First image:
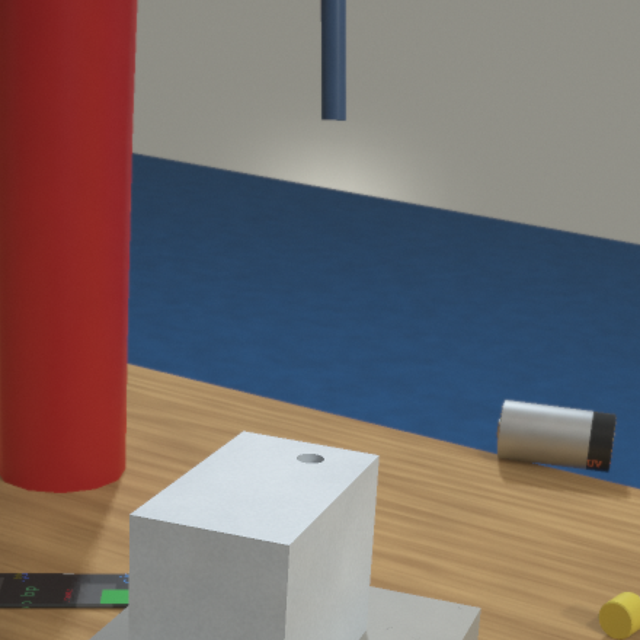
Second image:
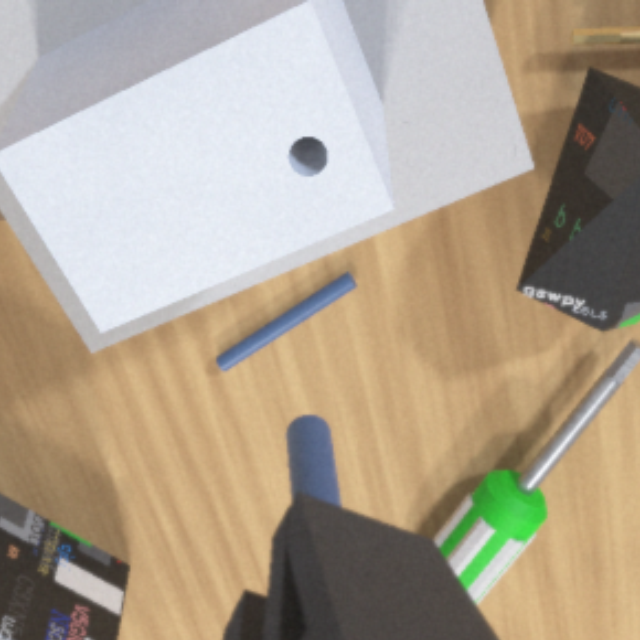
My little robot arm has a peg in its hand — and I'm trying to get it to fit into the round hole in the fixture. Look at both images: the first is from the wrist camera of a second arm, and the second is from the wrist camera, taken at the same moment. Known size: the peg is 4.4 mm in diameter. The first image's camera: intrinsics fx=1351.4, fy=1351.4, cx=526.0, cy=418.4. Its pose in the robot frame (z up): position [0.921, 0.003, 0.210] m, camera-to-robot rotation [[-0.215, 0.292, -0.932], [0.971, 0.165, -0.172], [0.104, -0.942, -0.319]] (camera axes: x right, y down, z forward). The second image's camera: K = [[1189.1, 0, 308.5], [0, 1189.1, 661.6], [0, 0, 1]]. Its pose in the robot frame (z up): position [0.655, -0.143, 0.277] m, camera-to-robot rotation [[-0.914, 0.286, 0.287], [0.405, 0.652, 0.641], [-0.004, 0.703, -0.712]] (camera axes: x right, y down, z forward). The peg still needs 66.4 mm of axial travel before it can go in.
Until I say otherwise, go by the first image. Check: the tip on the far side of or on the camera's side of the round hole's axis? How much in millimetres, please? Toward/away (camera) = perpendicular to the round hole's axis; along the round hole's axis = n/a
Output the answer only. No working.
0.3 mm to the camera's side
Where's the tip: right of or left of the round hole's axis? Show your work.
Tip at (333, 120), round hole at (310, 458)
Gap along the axis ≈ 66.4 mm
Pushed straight in, it lands at (314, 459)
Its miss has a component of 3.8 px right
Scale that way ≈ 5.1 px/mm
Offset = 3.8 / 5.1 = 0.7 mm
=> Right
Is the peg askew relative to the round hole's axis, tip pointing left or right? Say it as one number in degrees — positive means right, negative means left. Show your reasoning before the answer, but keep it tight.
Tip at (333, 120)
20 mm back along its center line: (333, 6)
If it were straight, that would be at (340, 6)
The difference has a component of 6.8 px left
At about 5.66 px/mm, that's 6.8 / 5.66 = 1.2 mm
Its tail end leans asin(1.2 / 20) = 3° that way, so its tip points right
=> 3
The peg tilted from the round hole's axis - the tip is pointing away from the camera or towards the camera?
Towards
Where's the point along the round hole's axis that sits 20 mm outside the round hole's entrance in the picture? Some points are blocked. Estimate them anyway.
(315, 362)
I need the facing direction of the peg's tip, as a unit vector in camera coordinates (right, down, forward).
[-0.03, 0.98, 0.20]
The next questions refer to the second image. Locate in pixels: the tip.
(308, 435)
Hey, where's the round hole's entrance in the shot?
(308, 156)
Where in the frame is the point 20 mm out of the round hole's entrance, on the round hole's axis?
(307, 220)
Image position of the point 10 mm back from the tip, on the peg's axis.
(314, 483)
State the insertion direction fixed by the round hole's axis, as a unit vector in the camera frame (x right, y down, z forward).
[0.00, -0.70, 0.71]
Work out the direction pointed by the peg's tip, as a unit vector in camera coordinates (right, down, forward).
[-0.05, -0.60, 0.80]
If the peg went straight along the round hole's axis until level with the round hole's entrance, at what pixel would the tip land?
(310, 162)
